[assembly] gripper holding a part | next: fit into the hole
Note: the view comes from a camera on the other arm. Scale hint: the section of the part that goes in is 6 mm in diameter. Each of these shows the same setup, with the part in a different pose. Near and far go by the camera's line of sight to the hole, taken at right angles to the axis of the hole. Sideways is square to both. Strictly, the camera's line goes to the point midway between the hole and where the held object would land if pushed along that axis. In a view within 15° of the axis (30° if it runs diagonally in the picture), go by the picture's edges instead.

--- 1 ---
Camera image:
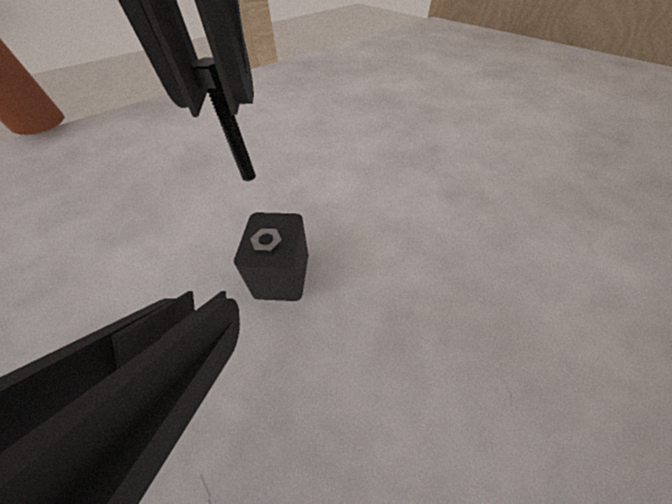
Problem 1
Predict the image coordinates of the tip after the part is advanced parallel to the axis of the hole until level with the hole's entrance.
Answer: [264, 224]

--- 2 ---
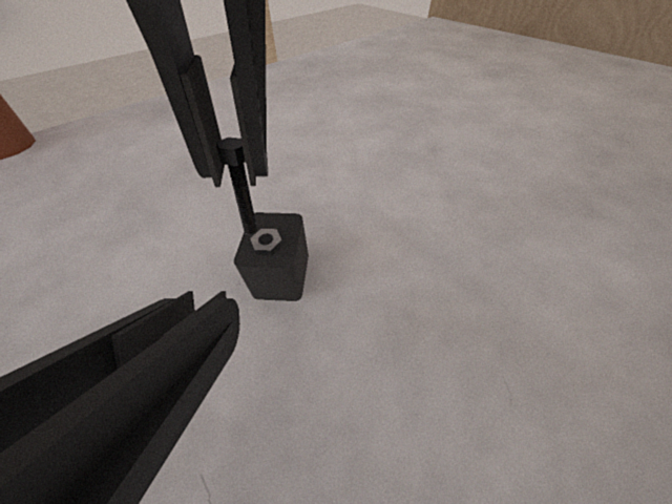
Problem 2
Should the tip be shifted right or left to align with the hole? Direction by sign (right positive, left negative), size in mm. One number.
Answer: 5
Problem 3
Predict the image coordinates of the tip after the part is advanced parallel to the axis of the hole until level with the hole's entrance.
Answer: [255, 242]

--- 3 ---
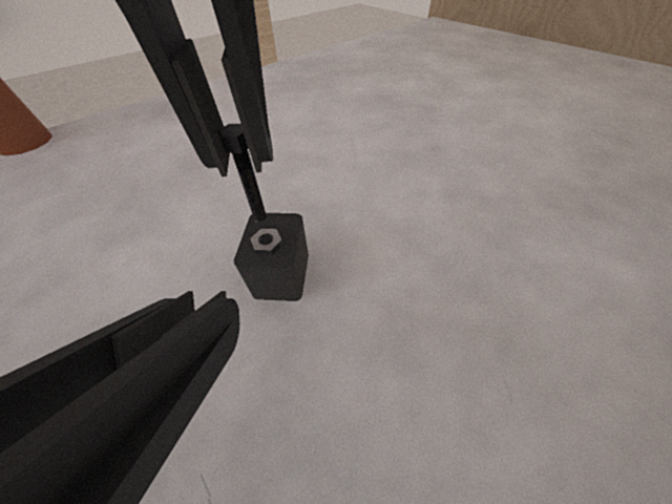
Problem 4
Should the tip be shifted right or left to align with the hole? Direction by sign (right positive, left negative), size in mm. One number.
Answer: -1
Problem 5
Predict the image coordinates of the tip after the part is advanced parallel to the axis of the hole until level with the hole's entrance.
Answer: [266, 235]
